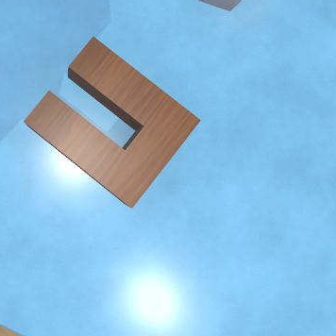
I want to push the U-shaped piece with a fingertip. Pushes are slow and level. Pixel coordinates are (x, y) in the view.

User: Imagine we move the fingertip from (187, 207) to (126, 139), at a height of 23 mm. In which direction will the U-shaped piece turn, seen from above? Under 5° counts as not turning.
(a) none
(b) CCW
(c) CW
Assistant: a
